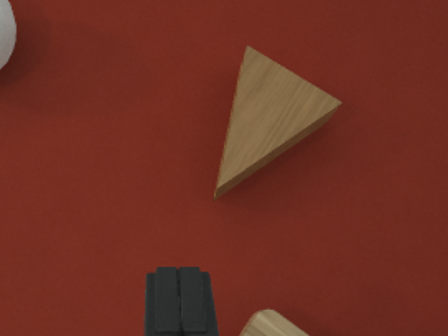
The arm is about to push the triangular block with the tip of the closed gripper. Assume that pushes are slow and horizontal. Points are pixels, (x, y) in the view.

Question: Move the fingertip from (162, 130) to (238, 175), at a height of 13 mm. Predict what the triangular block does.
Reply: It slides, and turns counterclockwise by about 25° (seen from above).
